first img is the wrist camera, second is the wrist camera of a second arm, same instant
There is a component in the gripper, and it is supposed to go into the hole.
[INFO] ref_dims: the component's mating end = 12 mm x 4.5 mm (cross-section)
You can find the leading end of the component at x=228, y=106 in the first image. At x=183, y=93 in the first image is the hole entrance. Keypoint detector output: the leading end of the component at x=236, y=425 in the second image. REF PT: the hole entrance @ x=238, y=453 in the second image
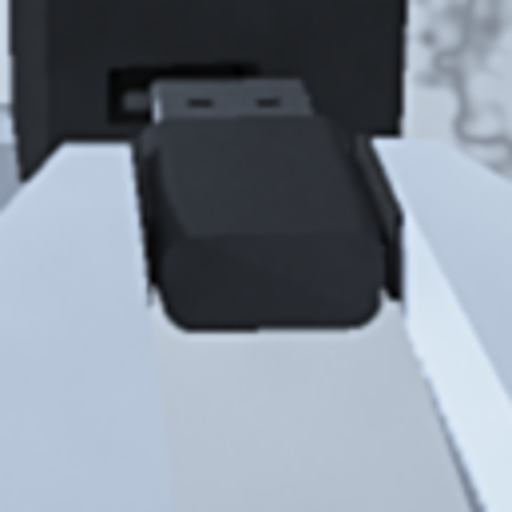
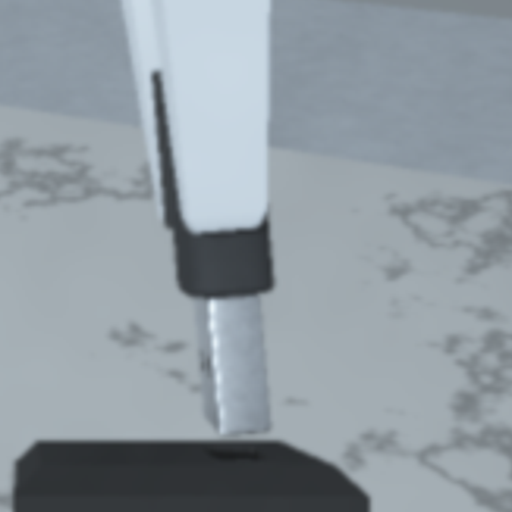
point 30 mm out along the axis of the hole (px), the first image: x=244, y=275
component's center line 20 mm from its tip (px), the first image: x=251, y=199
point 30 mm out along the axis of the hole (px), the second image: x=236, y=112
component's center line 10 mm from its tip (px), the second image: x=226, y=314
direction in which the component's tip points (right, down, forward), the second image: [0.09, 0.99, 0.04]
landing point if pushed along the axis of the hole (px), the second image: x=236, y=450
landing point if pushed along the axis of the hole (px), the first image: x=223, y=94
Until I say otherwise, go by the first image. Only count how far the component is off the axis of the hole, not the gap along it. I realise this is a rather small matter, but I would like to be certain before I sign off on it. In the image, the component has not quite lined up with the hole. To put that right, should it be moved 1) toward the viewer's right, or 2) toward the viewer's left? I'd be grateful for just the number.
2
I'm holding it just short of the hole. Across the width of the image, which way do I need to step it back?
To the left.
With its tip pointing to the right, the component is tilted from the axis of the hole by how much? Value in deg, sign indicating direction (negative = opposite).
+2
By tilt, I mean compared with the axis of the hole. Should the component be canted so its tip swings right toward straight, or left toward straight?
Left
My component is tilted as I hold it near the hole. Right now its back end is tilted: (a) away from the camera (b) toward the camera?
b
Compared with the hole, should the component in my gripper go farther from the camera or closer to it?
It should go closer to the camera.
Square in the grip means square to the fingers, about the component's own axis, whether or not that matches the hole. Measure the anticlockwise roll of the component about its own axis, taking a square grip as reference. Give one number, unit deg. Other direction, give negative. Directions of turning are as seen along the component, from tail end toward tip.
0
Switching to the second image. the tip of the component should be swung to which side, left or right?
left
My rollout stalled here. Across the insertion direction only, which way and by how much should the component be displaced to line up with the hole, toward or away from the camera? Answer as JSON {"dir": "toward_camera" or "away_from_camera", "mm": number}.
{"dir": "toward_camera", "mm": 3}
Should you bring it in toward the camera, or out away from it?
In toward the camera
